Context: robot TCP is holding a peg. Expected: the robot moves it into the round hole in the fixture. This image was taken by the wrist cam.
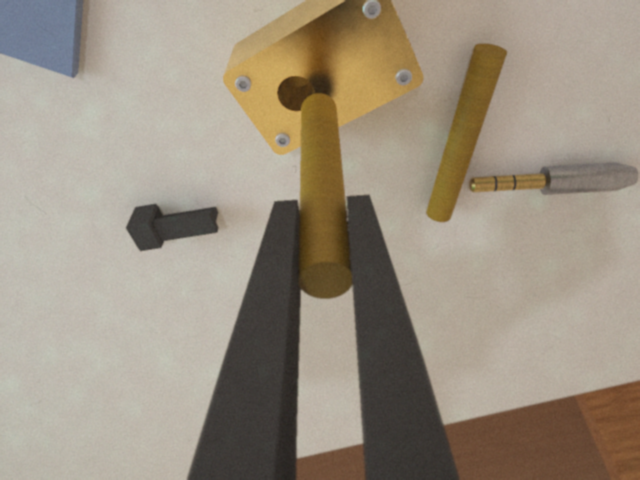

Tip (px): (318, 110)
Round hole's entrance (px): (295, 94)
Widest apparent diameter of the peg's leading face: 36 px
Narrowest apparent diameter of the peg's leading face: 33 px
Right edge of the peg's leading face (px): (336, 110)
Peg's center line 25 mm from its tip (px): (320, 154)
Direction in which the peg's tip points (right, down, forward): [-0.02, -0.68, 0.74]
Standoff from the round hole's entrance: 7.4 mm
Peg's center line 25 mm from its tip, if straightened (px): (319, 153)
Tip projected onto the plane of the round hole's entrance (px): (318, 99)

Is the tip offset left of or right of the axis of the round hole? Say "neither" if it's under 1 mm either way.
Right

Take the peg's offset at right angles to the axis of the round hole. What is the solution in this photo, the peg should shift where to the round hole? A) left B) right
A

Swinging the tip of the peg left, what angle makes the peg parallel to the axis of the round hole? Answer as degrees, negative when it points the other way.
-0.9

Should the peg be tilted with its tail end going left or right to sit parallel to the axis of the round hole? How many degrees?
0.9° left

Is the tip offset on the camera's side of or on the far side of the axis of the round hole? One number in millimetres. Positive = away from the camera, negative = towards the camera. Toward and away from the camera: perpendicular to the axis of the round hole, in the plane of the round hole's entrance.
1.5

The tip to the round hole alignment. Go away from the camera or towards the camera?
Towards

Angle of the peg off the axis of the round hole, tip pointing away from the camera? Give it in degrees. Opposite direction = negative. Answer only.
-0.9

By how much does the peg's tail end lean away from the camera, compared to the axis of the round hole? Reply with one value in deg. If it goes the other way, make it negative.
0.9
